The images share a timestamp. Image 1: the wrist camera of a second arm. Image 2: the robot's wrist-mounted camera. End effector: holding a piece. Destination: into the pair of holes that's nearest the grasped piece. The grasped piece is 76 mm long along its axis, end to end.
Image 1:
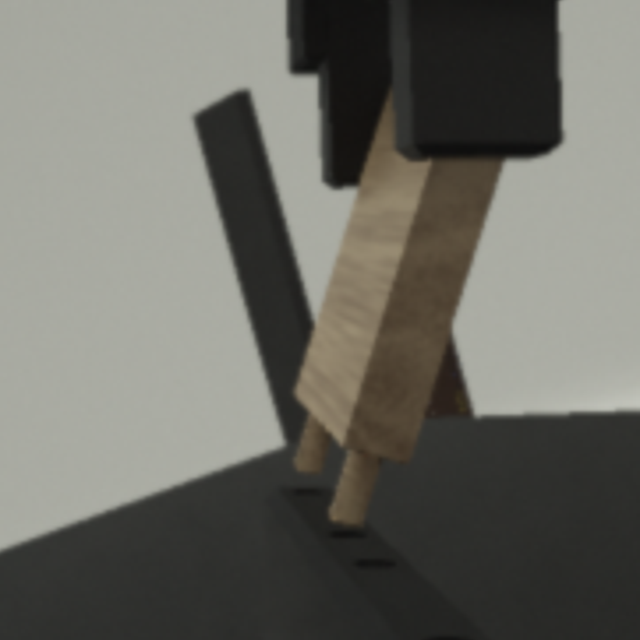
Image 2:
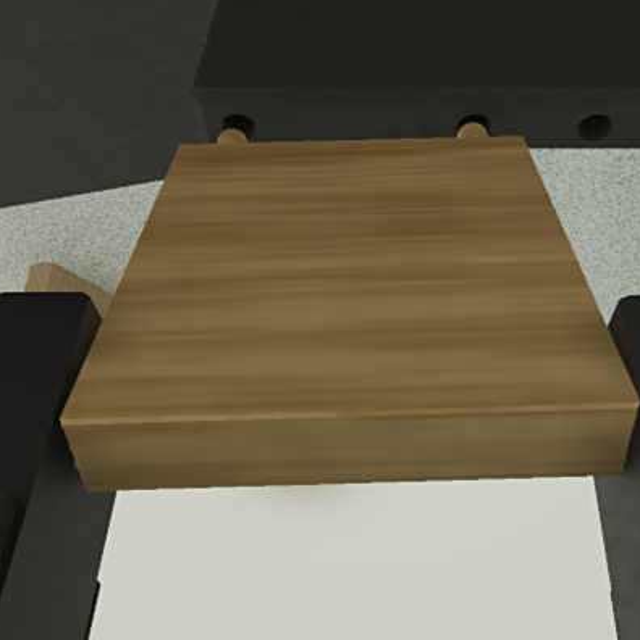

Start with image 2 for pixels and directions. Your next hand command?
Tilt the piece's rear end 16° to the far side, pivoting on its tip. Move the piece 0.001 m right. Then push it straight in.
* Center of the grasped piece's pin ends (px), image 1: (324, 494)
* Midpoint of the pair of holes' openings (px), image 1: (325, 511)
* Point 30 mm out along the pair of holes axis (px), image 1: (327, 336)
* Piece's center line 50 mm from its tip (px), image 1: (410, 215)
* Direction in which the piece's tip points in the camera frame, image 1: [-0.30, 0.94, 0.15]
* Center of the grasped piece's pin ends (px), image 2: (352, 137)
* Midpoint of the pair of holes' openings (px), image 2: (356, 127)
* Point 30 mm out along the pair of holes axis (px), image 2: (349, 247)
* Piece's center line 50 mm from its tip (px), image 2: (352, 299)
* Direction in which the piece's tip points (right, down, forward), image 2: [-0.02, -0.55, 0.84]
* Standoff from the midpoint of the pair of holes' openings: 0.003 m
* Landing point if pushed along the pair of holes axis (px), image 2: (353, 127)
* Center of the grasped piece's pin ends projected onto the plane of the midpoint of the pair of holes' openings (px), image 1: (324, 510)
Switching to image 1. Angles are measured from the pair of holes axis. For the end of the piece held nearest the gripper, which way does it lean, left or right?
right
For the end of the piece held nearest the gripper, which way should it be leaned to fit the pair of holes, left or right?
left
